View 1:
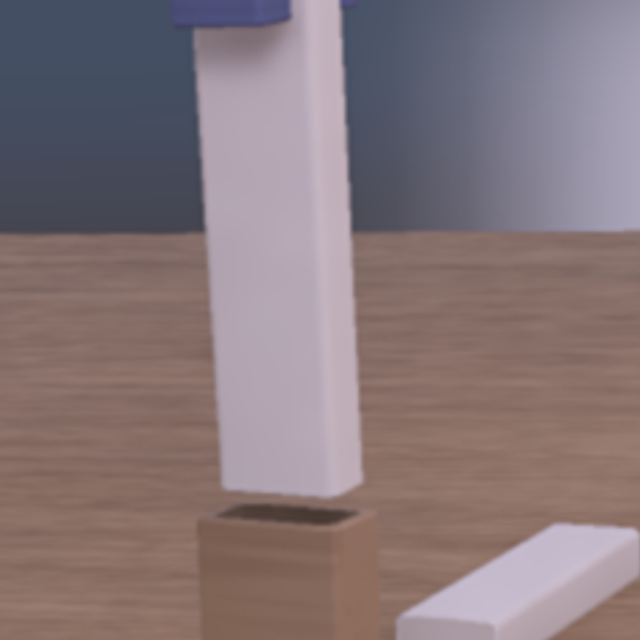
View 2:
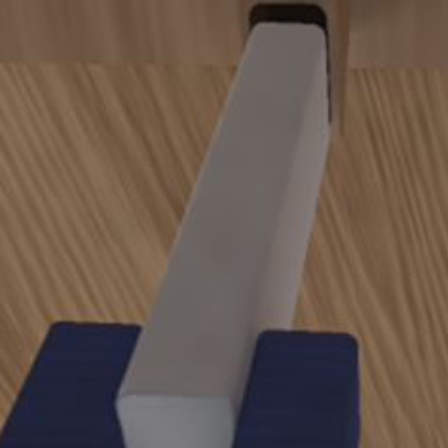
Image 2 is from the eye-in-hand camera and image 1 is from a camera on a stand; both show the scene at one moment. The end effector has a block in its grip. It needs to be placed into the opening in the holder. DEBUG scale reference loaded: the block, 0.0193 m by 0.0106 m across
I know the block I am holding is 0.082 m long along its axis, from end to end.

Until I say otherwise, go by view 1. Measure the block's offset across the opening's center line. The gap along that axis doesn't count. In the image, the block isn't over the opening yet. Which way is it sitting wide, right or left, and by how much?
Right, 1 mm
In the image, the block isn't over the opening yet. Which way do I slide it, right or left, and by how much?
Left, 1 mm
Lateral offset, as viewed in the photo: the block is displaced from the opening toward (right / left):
Right
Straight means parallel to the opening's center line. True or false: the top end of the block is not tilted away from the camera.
True
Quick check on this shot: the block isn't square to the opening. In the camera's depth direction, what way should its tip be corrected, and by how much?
Toward the camera, 2.9°
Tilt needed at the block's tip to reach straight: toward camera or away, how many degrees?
Toward, 2.9°
